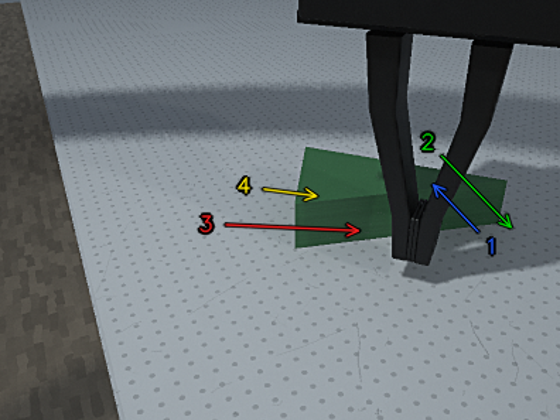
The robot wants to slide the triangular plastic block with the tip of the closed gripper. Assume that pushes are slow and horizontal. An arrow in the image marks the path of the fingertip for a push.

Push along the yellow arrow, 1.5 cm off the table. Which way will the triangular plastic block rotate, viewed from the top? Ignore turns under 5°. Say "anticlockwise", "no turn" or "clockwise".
no turn
